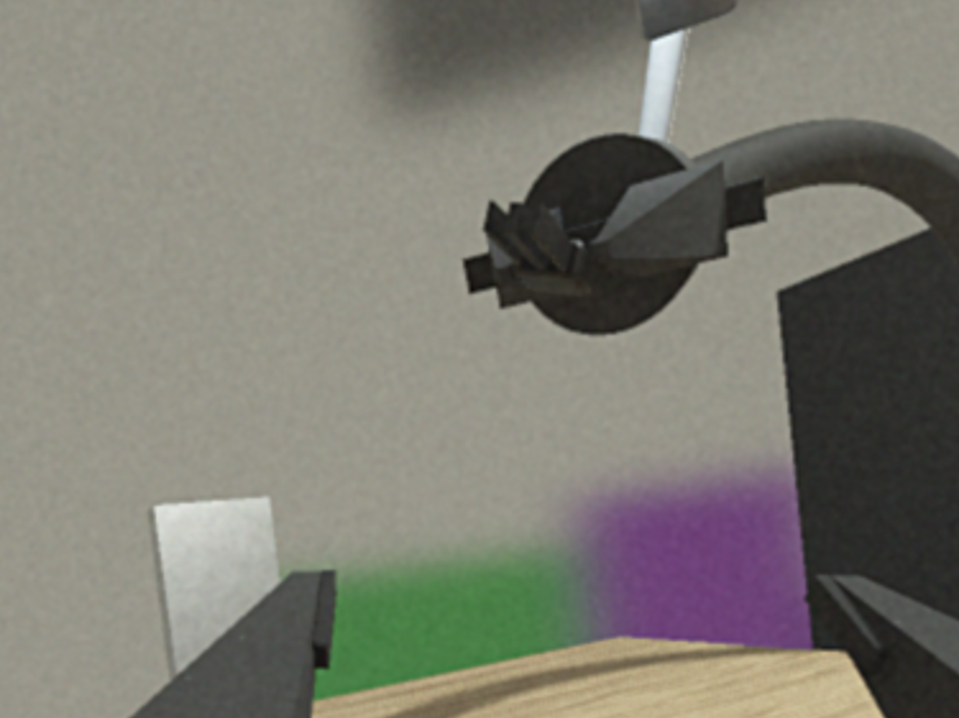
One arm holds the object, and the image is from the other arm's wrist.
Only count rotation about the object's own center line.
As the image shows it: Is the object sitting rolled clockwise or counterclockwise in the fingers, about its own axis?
clockwise
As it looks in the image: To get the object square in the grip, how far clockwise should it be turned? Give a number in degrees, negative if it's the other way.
-18
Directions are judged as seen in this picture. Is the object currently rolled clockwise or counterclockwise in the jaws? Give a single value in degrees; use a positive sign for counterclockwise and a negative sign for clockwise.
-18
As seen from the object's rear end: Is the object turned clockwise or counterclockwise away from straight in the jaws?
counterclockwise
